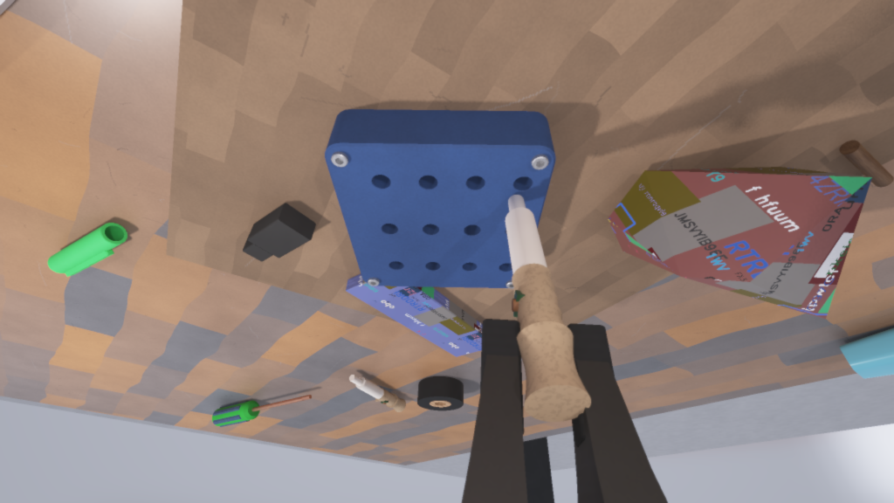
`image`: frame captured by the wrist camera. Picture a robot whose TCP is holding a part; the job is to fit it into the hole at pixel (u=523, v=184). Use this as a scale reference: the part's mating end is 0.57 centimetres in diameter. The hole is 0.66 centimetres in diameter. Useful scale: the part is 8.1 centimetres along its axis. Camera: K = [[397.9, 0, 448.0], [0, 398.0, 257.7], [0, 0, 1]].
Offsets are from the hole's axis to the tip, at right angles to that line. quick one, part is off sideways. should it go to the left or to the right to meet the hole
to the right
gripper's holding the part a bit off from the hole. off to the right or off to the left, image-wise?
to the left
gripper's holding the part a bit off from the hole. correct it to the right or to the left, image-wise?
to the right
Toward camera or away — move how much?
6 mm toward the camera.
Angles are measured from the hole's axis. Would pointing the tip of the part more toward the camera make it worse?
No
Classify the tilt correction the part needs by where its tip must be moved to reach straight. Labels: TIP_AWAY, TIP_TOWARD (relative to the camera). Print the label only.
TIP_TOWARD
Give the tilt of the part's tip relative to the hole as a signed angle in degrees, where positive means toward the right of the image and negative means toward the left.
-3°
